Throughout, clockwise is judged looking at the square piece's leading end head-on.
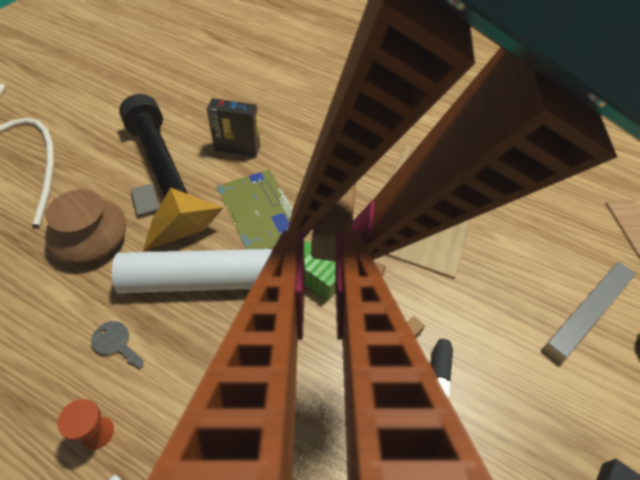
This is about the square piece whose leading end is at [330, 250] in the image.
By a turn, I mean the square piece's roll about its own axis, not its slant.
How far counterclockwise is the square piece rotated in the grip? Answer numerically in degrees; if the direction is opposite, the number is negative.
26

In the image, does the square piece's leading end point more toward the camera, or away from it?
Toward
